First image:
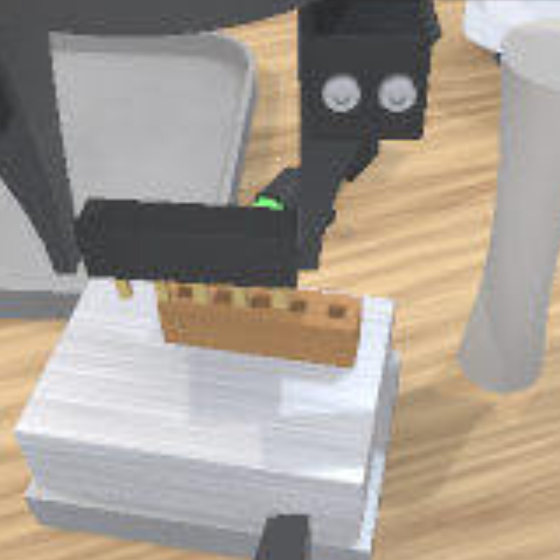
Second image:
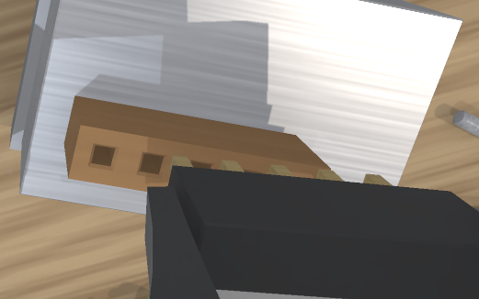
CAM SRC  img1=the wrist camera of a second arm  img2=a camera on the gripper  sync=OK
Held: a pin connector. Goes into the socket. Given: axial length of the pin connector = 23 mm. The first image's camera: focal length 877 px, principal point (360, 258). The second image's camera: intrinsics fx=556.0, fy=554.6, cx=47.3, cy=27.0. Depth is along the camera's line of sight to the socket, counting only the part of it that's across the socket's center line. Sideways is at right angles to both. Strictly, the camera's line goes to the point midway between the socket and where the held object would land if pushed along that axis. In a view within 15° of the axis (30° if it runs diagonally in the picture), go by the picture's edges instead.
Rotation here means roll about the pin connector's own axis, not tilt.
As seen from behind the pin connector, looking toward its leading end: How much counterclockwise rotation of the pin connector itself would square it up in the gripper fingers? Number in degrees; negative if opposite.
8.9
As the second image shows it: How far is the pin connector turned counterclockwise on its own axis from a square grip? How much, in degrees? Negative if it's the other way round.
-8.9
